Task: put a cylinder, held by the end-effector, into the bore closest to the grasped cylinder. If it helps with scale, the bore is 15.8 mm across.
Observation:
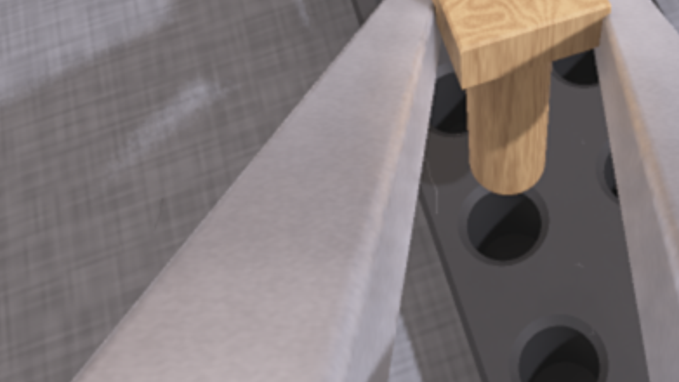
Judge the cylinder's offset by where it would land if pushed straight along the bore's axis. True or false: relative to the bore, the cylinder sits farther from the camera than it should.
True
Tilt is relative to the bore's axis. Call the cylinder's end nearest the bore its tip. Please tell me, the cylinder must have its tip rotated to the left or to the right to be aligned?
To the right.
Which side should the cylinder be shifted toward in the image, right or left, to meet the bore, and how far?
Left, 3.3 mm
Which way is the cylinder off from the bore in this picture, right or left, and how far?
Right, 3.3 mm
